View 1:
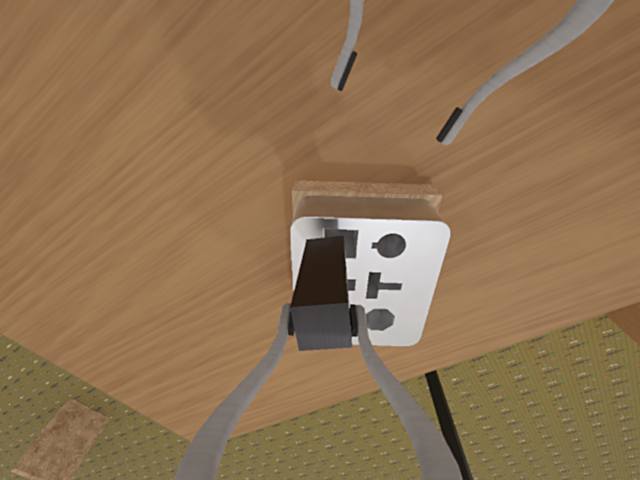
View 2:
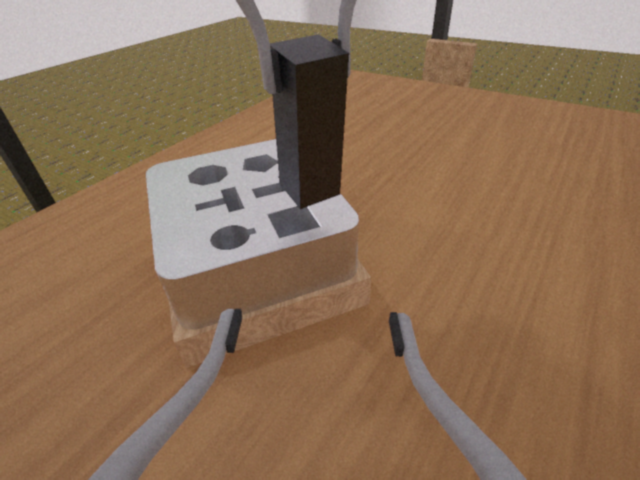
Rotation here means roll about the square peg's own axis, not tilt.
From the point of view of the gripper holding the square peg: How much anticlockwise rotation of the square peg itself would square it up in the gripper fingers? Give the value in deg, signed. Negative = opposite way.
-8
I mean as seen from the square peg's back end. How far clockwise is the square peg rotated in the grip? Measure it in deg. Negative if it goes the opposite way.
-8
